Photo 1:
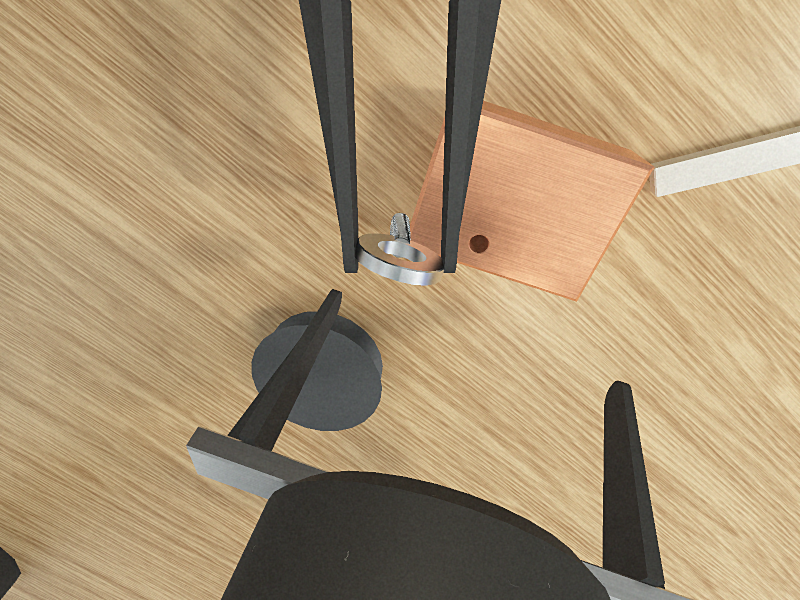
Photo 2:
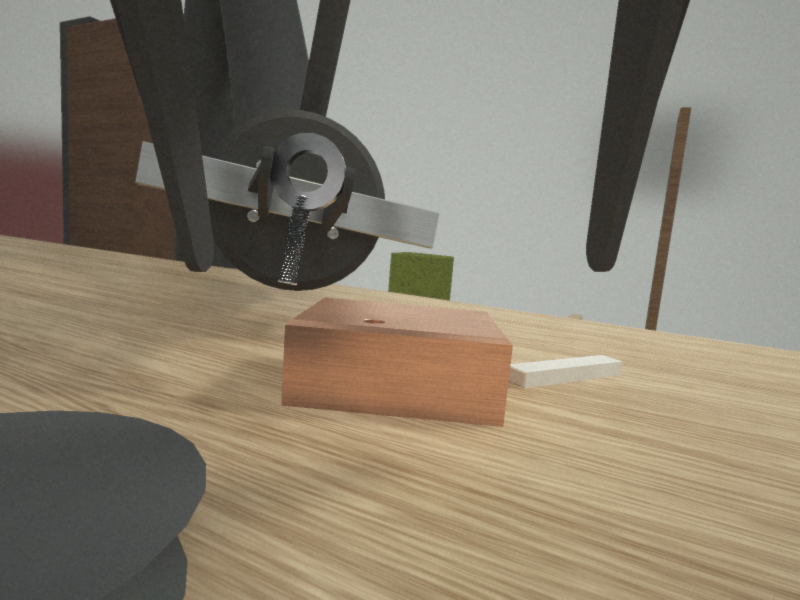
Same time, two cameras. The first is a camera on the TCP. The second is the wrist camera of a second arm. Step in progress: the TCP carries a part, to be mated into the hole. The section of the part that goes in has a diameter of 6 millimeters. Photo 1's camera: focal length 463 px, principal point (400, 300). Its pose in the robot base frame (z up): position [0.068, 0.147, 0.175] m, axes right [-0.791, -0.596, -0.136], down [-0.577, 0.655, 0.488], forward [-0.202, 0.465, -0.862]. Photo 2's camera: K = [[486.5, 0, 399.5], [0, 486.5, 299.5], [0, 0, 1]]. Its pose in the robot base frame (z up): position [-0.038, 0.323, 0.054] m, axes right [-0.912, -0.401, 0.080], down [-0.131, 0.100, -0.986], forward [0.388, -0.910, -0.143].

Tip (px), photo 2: (287, 283)
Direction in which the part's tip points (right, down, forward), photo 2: [-0.19, 0.98, 0.03]
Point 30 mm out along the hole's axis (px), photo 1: (480, 284)
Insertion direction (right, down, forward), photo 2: [-0.08, 0.99, 0.14]
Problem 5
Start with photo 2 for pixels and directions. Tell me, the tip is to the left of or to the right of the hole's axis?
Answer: Left
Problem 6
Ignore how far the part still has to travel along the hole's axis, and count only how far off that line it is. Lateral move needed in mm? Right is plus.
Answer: 26.7 mm
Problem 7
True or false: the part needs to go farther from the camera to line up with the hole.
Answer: False
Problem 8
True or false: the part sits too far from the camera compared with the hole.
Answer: True
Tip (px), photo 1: (400, 221)
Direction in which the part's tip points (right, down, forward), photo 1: [0.00, -0.42, 0.91]
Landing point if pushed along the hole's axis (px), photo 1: (403, 212)
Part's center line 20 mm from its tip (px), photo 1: (400, 240)
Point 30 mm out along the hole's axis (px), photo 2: (380, 221)
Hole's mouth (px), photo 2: (373, 321)
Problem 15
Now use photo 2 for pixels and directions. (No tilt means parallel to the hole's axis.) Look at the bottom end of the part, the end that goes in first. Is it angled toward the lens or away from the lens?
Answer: toward
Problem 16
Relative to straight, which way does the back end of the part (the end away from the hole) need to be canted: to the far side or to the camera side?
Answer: Camera side
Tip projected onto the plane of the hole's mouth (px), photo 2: (286, 311)
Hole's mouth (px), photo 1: (478, 244)
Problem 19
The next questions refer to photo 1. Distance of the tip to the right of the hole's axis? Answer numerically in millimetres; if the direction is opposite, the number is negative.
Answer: -26.8
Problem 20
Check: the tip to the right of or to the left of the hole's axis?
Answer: Left
